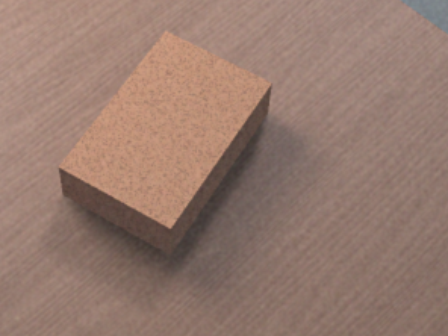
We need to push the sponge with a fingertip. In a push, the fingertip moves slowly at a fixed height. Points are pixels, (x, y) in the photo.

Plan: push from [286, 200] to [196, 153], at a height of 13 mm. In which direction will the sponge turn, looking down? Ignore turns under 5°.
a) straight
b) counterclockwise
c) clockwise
a
